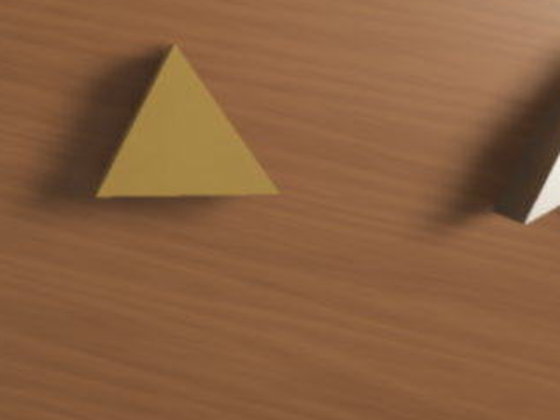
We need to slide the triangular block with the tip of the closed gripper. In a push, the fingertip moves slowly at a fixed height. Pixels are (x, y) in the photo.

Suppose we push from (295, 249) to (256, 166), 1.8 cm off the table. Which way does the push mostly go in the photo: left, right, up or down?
up

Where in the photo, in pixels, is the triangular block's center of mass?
(180, 141)

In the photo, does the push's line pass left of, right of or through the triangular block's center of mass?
Right of it

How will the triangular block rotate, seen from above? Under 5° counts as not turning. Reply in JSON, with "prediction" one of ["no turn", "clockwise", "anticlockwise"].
{"prediction": "anticlockwise"}
